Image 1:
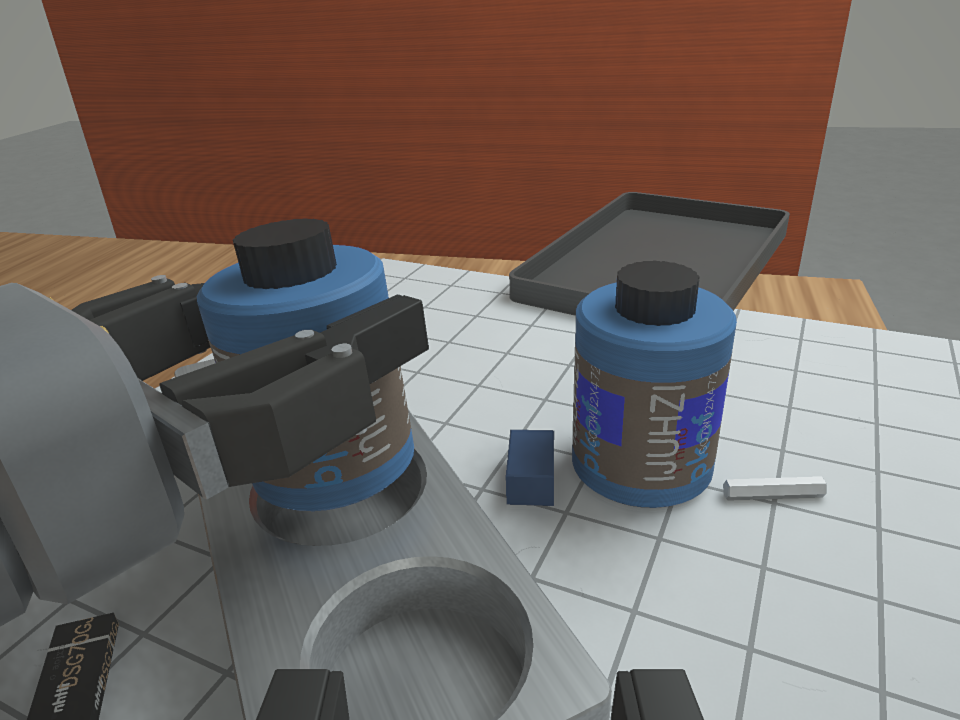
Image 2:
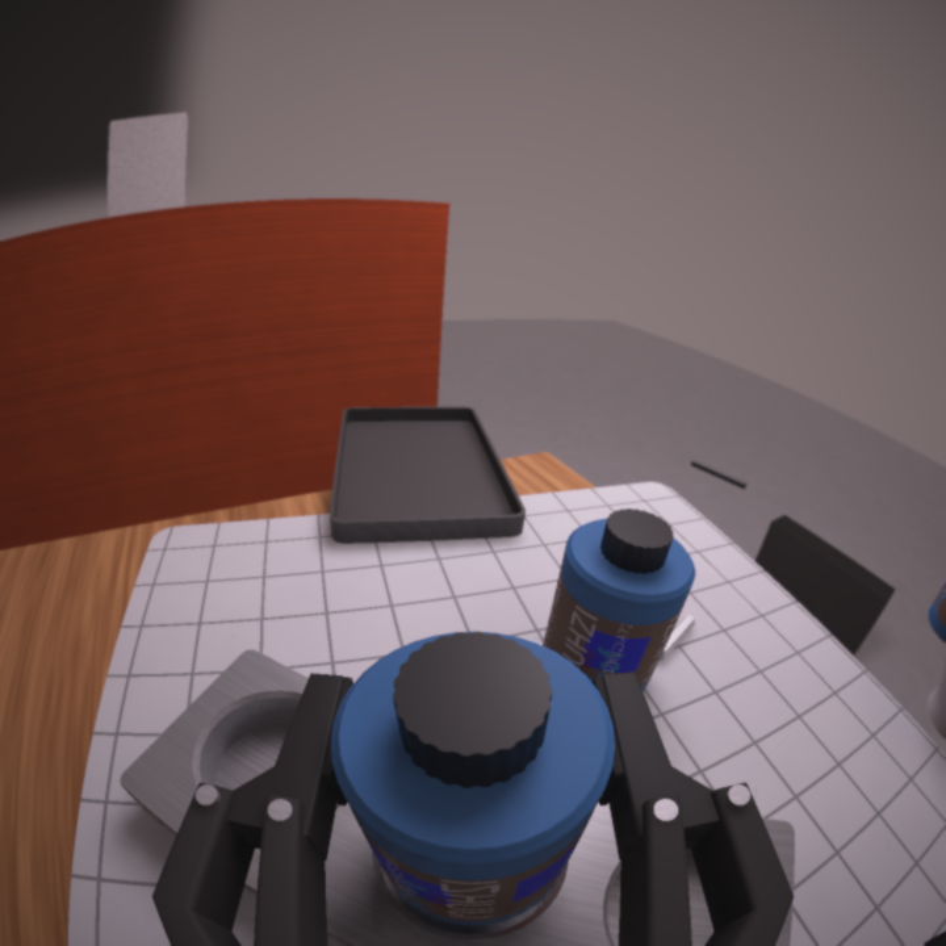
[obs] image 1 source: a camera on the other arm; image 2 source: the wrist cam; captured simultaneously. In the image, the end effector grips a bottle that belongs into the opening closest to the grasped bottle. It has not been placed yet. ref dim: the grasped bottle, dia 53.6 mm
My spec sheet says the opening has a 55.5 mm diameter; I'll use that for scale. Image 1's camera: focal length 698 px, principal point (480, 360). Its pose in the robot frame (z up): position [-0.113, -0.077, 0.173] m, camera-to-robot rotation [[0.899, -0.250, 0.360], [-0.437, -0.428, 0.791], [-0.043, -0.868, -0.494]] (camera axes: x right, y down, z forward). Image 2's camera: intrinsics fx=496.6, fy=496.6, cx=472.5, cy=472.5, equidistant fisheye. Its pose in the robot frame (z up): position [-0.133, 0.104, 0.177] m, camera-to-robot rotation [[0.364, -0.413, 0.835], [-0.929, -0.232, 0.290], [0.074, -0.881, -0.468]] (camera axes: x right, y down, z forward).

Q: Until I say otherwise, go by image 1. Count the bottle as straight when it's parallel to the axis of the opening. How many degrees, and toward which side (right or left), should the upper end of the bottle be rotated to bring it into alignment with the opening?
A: 2° to the right
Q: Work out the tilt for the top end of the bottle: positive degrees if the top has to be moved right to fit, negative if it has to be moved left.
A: +2°
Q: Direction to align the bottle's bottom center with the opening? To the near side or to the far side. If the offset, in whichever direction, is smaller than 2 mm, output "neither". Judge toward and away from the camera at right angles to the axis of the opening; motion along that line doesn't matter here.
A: neither
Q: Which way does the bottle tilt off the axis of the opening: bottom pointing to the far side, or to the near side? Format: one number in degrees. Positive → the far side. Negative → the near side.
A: -4
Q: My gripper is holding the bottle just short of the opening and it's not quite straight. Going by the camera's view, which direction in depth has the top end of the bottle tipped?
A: Away from the camera
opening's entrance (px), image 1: (339, 482)
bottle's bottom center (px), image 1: (335, 463)
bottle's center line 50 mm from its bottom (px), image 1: (303, 326)
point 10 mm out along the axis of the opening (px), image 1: (335, 458)
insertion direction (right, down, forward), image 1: [0.04, 0.87, 0.49]
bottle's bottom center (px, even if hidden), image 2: (473, 842)
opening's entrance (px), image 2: (471, 850)
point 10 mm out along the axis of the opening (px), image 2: (473, 840)
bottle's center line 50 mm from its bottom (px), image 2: (472, 767)
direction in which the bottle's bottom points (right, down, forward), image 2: [0.00, 0.88, 0.47]
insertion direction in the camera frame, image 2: [-0.07, 0.88, 0.47]
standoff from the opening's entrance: 8.2 mm
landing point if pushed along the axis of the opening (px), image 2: (471, 850)
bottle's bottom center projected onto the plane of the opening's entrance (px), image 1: (338, 482)
